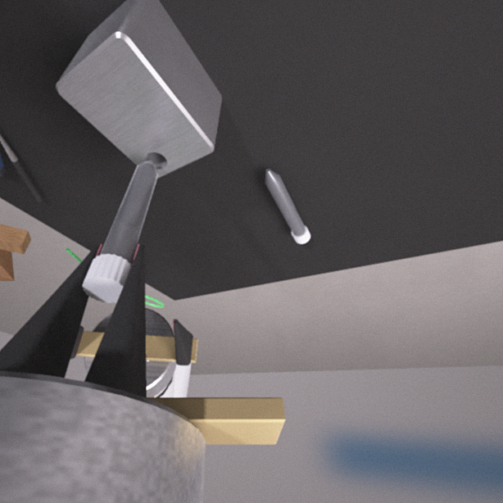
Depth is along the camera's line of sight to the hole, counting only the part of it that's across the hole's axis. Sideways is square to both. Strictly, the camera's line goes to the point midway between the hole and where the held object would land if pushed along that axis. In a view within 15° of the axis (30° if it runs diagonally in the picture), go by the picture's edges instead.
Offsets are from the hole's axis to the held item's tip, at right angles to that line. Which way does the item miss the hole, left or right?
left
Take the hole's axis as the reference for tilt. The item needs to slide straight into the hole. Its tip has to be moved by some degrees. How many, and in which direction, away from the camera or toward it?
14 degrees, toward the camera.
